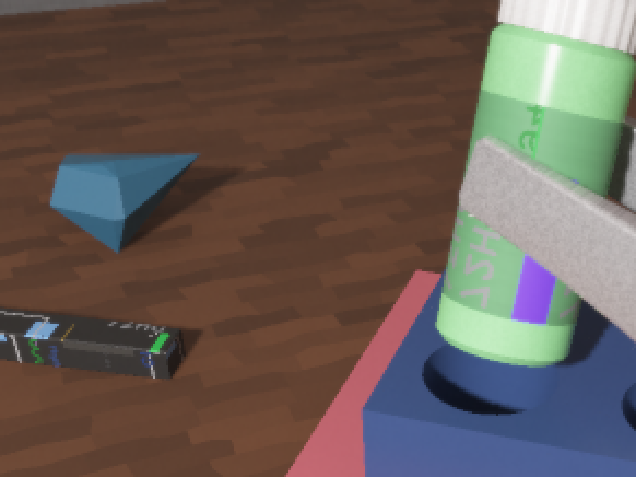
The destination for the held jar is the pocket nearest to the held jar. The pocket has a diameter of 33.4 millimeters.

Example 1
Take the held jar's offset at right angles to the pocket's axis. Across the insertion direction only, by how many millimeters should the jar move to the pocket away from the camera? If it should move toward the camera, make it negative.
+5.0 mm

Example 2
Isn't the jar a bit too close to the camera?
Yes

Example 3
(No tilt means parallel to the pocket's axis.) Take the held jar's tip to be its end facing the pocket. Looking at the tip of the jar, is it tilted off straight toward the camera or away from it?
Toward

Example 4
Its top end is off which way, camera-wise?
Away from the camera.

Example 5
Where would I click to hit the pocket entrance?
[490, 374]

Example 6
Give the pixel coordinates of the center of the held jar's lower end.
[500, 346]

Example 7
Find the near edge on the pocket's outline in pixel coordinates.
[488, 414]

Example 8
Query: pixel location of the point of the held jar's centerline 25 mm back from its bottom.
[523, 240]

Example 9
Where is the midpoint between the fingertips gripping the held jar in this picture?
[515, 142]

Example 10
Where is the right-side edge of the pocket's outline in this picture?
[559, 378]

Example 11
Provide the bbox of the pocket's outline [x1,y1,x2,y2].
[422, 336, 558, 415]

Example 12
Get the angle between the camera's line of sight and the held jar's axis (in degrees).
76°

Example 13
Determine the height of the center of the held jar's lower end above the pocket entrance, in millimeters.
11.2 mm

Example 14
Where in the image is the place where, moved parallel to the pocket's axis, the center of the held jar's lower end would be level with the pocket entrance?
[498, 386]

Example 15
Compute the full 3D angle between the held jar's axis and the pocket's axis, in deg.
21°
